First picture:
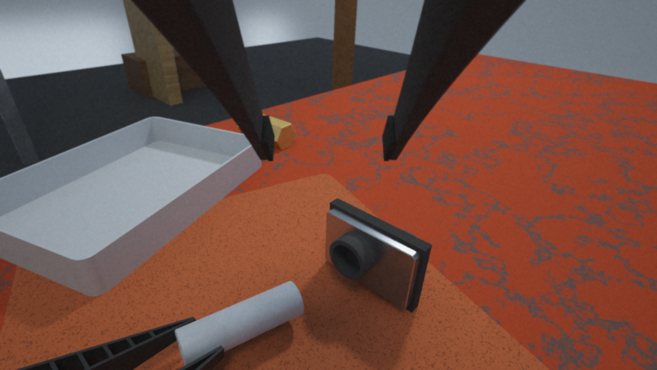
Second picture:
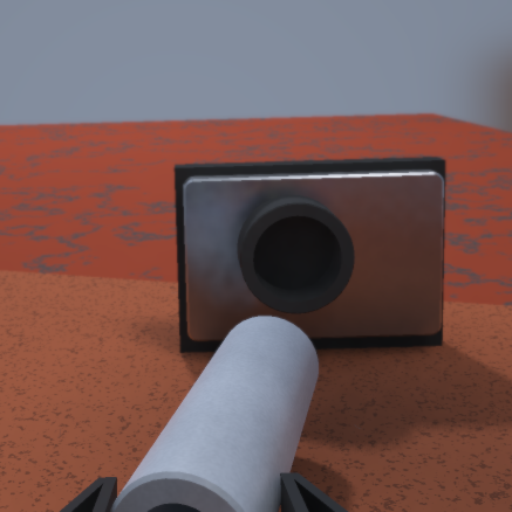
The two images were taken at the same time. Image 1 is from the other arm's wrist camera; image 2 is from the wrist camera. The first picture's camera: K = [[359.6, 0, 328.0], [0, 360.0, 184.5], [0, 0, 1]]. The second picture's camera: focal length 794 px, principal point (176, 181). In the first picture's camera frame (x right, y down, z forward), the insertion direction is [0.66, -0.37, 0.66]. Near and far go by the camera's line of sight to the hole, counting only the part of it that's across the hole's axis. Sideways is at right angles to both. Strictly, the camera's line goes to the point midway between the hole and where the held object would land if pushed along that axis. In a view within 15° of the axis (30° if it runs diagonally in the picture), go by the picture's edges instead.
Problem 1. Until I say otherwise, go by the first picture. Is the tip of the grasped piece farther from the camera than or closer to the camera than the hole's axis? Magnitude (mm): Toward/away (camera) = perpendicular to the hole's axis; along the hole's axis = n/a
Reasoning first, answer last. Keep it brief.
The first picture: tip at (295, 297), hole at (346, 260)
The second picture: tip at (268, 363), hole at (297, 259)
Let g be the gap along the axis, d the offset away from the first picture's camera, and s the offset downward in the first picture
s ≈ -2.0 mm
In the first picture it looks 44.2 mm out along the axis: 0.8 g + 0.6 d = 44.2
In the second picture it looks -18.7 mm across the axis (right is positive): -0.87 d + 0.49 s = -18.7
Solving: g = 40.0 mm, d = 20.4 mm
=> Farther, 20.4 mm

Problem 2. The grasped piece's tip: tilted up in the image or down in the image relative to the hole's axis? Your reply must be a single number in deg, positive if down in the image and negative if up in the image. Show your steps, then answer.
Tip at (295, 297)
50 mm back along its center line: (226, 328)
If it were straight, that would be at (237, 343)
The difference has a component of 18.7 px up in the image
At about 1.61 px/mm, that's 18.7 / 1.61 = 11.6 mm
Its back end leans asin(11.6 / 50) = 13° that way, so its tip points down in the image
=> 13

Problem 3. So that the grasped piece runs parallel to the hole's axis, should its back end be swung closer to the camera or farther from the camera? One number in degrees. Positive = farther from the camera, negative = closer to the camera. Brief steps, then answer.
If it were straight, the grasped piece would be seen about 63° from end-on
It's seen about 71° from end-on
Its back end leans 71 - 63 = 8° farther from the camera, so its tip points closer to the camera
=> -8
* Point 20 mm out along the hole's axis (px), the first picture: (328, 275)
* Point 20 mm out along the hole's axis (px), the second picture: (307, 277)
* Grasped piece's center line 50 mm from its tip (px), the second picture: (223, 459)
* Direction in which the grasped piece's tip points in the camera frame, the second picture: [0.28, -0.14, 0.95]
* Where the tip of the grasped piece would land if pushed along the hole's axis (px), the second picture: (254, 312)
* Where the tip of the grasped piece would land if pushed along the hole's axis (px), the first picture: (332, 268)
